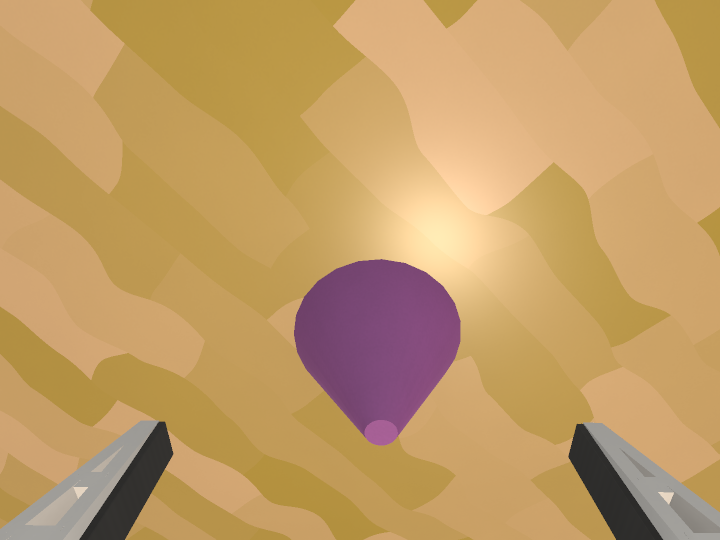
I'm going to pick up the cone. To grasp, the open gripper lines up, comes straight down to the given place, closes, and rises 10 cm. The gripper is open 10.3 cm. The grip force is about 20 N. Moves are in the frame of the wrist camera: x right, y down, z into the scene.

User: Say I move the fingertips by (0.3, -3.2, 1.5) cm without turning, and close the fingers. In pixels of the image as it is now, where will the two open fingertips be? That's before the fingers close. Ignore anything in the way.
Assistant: (204, 309) and (554, 309)

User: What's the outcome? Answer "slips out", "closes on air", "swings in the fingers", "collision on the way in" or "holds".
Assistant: closes on air

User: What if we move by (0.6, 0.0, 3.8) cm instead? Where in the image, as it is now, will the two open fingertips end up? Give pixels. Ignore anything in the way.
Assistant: (239, 391) and (529, 392)
